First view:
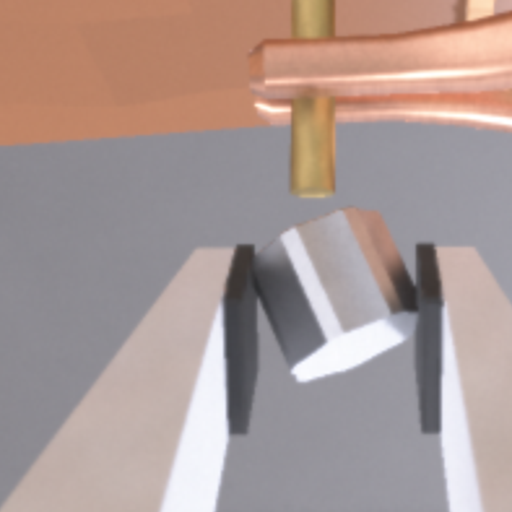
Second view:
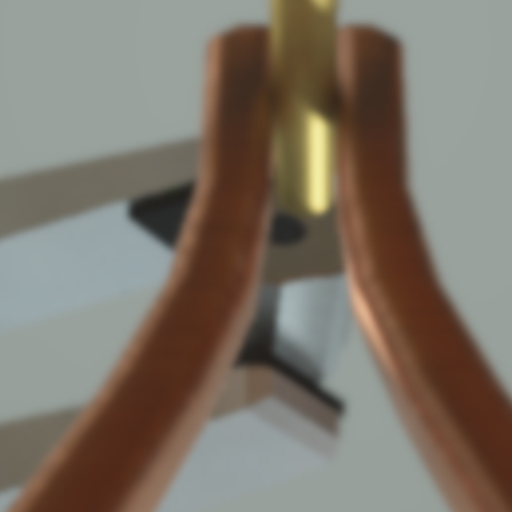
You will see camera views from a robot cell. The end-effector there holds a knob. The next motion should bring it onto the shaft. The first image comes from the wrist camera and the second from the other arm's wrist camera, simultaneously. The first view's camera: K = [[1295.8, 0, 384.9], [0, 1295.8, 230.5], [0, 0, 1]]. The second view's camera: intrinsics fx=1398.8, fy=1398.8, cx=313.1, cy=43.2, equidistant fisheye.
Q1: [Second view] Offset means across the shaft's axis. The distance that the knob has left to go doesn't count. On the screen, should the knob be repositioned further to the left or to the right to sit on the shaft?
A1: It should be repositioned further to the right.

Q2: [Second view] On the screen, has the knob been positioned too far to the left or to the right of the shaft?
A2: It has been positioned too far to the left.

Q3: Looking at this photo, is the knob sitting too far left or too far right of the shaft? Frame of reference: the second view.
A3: It's sitting too far left.

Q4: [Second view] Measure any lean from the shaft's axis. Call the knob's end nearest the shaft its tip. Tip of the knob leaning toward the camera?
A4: No

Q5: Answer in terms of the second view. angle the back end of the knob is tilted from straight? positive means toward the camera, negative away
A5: +24°

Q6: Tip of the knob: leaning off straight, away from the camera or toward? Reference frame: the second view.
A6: Away

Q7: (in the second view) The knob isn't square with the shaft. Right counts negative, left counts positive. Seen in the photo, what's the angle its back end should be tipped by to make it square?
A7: -7°

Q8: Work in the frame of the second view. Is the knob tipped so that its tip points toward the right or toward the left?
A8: Its tip points toward the right.

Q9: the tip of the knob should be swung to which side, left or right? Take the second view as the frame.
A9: left
